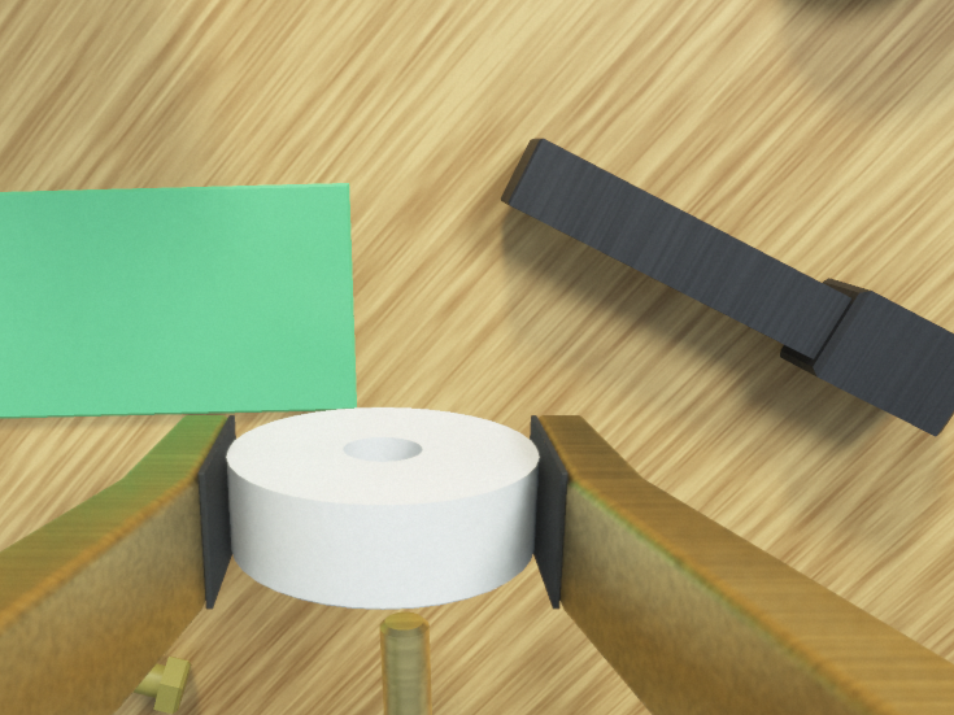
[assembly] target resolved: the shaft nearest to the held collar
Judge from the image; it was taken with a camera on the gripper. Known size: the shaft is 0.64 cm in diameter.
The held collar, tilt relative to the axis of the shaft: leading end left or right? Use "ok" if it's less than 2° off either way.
left
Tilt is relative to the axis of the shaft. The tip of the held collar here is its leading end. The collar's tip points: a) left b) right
a
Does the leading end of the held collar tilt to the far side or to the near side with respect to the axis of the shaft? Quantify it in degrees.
1° to the far side
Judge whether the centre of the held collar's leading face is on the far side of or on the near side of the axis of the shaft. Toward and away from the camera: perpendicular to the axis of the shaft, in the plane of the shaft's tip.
near side
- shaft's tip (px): (404, 620)
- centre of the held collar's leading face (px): (382, 540)
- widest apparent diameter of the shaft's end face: 39 px
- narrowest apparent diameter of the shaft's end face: 18 px
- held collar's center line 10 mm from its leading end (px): (382, 462)
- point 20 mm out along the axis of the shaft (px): (398, 471)
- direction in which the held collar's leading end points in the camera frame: [0.00, 0.95, 0.30]
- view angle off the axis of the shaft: 62°
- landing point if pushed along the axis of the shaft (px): (387, 629)
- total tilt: 3°
